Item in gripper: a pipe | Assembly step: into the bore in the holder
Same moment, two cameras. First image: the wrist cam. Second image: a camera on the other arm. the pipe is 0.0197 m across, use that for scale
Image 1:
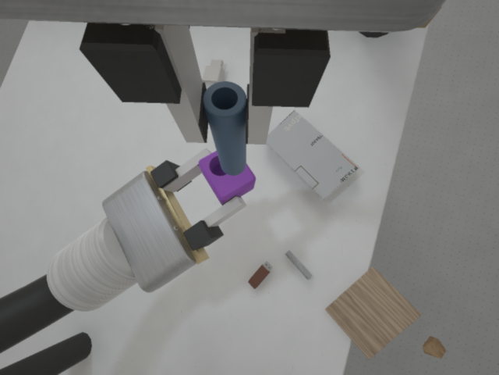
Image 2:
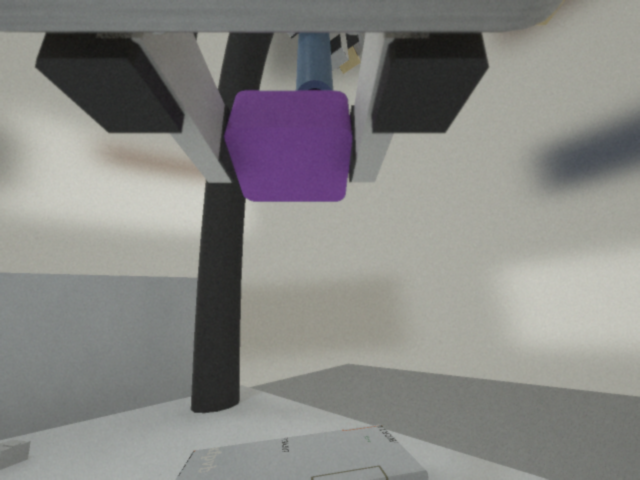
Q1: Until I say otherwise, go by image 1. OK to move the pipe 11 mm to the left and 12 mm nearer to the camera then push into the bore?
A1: No. That move goes the wrong way. Shift the pipe 11 mm to the left and 12 mm further from the camera. Then slide it straight in.
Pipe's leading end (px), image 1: (233, 163)
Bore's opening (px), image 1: (220, 165)
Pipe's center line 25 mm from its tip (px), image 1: (231, 149)
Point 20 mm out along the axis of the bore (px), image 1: (218, 156)
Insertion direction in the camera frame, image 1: [-0.05, 0.28, 0.96]
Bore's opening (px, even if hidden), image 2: (279, 125)
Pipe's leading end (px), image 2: (314, 99)
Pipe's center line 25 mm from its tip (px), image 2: (314, 72)
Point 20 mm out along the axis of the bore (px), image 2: (282, 99)
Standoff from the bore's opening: 29 mm
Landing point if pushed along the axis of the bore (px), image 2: (314, 135)
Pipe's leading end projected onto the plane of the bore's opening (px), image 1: (234, 176)
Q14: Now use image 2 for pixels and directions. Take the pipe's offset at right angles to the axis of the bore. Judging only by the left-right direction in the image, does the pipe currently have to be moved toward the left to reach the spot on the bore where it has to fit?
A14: Yes
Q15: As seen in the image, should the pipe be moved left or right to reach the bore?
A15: Left
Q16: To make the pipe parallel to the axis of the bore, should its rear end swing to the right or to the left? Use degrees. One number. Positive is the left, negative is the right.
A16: -1
